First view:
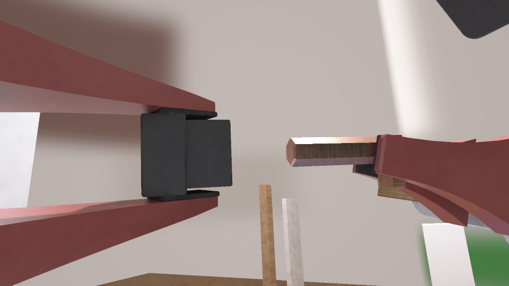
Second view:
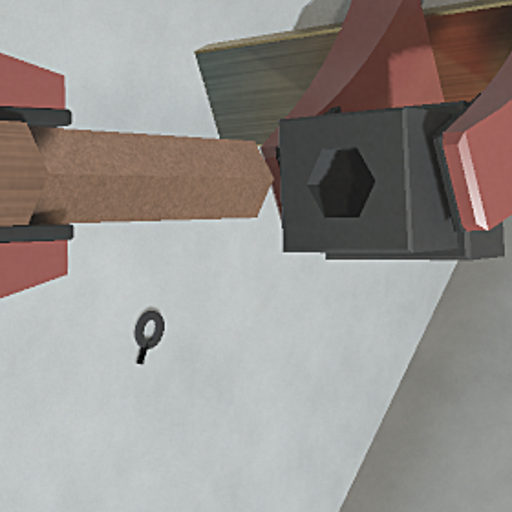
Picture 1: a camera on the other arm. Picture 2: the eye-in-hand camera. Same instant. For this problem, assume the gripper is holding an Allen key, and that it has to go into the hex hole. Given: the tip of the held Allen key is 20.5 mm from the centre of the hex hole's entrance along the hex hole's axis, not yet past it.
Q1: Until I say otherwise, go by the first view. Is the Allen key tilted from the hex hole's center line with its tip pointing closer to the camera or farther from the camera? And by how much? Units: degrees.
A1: 0 degrees
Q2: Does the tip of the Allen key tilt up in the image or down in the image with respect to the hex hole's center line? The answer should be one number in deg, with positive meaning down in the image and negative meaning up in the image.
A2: 0
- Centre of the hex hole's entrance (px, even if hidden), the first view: [227, 154]
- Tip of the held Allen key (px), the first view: [289, 152]
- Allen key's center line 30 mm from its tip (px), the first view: [371, 150]
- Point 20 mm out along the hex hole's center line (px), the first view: [288, 152]
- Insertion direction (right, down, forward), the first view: [-0.97, 0.02, -0.23]
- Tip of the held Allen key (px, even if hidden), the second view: [241, 180]
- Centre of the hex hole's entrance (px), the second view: [340, 182]
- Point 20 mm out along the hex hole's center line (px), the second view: [243, 181]
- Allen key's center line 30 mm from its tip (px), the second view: [32, 176]
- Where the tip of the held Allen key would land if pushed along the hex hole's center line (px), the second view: [340, 181]
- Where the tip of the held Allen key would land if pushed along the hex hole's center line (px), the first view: [227, 154]
